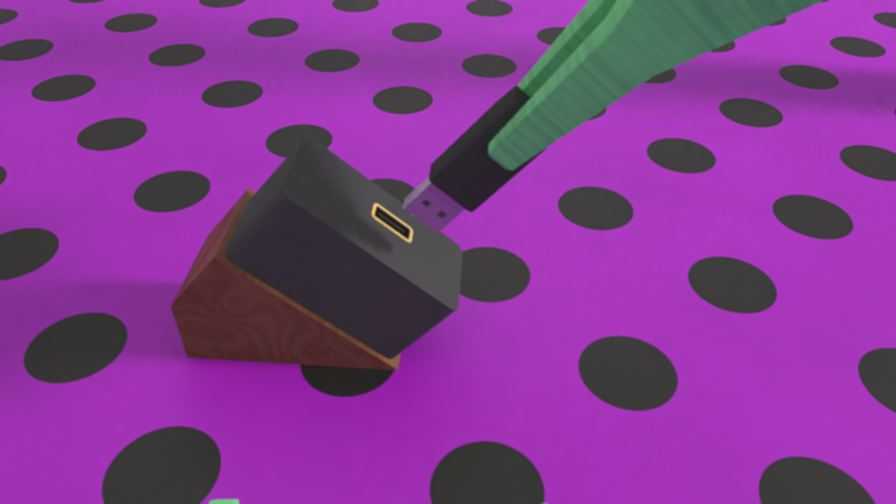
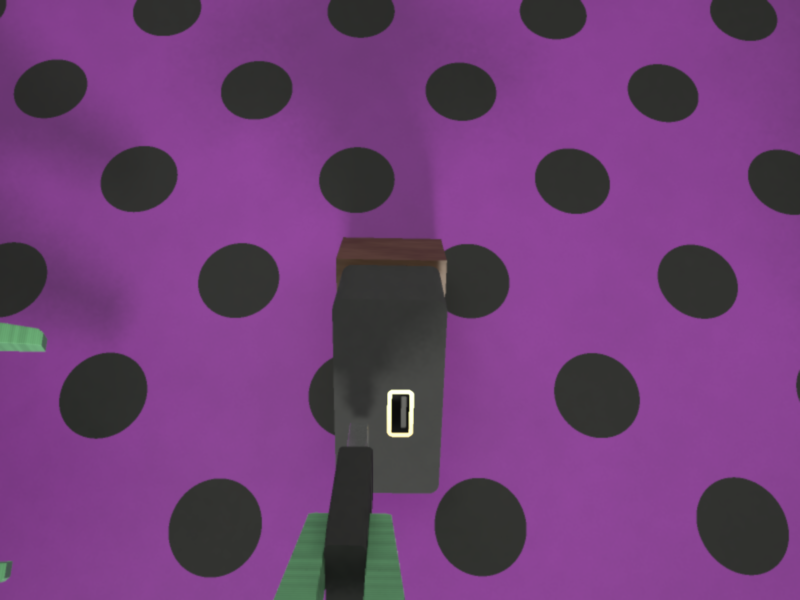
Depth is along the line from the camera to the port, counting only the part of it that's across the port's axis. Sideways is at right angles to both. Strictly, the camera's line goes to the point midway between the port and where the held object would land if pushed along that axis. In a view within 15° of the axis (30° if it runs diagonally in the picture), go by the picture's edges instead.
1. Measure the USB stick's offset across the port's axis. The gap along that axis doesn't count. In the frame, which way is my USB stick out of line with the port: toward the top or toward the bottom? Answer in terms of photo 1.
bottom
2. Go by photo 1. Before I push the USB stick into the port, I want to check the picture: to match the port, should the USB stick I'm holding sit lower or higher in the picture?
higher
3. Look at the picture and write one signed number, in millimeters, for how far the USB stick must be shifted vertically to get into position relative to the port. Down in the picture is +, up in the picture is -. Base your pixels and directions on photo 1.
-3.9 mm
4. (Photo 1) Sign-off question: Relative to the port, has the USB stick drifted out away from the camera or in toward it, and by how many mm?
In toward the camera, 9.5 mm
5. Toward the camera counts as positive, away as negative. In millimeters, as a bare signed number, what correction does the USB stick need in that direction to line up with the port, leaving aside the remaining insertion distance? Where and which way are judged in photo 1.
-9.5
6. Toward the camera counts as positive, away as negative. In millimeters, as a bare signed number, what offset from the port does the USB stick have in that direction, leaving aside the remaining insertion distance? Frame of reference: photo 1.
9.5
